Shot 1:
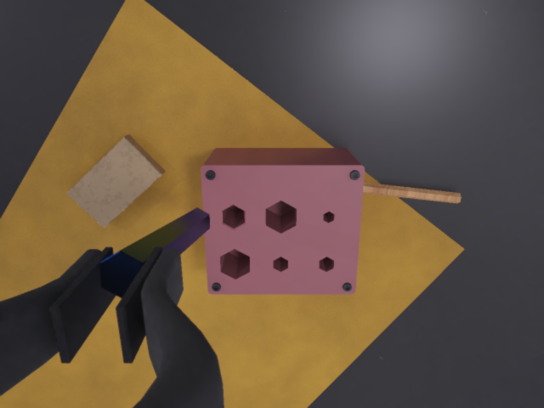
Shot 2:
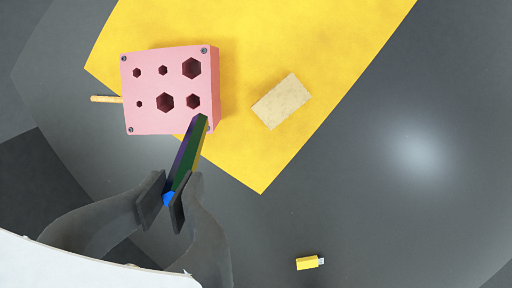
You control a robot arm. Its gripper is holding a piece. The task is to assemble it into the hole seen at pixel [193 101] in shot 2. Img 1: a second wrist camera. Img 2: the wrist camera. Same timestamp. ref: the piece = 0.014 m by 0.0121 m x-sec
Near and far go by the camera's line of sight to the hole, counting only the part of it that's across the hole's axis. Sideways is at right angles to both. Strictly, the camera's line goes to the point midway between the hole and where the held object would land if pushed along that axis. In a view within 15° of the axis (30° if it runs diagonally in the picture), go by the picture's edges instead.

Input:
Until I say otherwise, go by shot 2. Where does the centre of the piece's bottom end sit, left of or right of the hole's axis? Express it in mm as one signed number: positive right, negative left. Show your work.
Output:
Tip at (200,120), hole at (193,101)
Gap along the axis ≈ 32.3 mm
Pushed straight in, it lands at (208,112)
Its miss has a component of 15.1 px right
Scale that way ≈ 1.06 px/mm
Offset = 15.1 / 1.06 = 14.2 mm
Answer: 14.2
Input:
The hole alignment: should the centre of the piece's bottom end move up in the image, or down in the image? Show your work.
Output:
Tip at (200,120), hole at (193,101)
Gap along the axis ≈ 32.3 mm
Pushed straight in, it lands at (208,112)
Its miss has a component of 10.8 px down in the image
Scale that way ≈ 1.08 px/mm
Offset = 10.8 / 1.08 = 10.0 mm
Answer: Up
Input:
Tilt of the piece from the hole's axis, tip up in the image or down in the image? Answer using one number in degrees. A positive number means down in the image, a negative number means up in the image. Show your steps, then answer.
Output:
Tip at (200,120)
50 mm back along its center line: (188,155)
If it were straight, that would be at (182,140)
The difference has a component of 15.7 px down in the image
At about 1.57 px/mm, that's 15.7 / 1.57 = 10.0 mm
Its tail end leans asin(10.0 / 50) = 12° that way, so its tip points up in the image
Answer: -12
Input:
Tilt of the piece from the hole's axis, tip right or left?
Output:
Left
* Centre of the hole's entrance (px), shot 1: (233,217)
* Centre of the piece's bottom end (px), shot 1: (197,221)
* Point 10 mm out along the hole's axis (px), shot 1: (231,223)
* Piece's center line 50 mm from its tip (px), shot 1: (166,243)
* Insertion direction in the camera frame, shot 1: [0.00, -0.32, 0.95]
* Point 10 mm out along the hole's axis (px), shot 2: (190,103)
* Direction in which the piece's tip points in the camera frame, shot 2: [-0.05, -0.52, 0.86]
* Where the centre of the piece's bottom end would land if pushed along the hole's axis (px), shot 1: (207,200)
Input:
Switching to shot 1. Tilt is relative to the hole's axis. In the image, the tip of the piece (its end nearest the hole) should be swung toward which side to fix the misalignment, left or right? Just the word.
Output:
left
